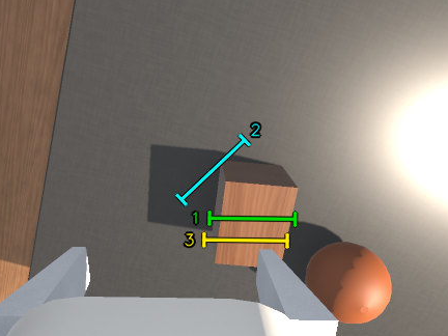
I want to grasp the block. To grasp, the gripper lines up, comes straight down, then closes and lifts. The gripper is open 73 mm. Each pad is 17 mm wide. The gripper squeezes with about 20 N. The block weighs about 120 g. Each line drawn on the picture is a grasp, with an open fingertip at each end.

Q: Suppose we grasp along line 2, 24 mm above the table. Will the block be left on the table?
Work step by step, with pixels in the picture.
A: Open fingertips: (181, 199) and (244, 140)
Way in: clear.
The fingers overlap it by 28 mm from their tips.
They meet a corner or a slope.
That's too steep for friction to hold.
Answer: Yes.
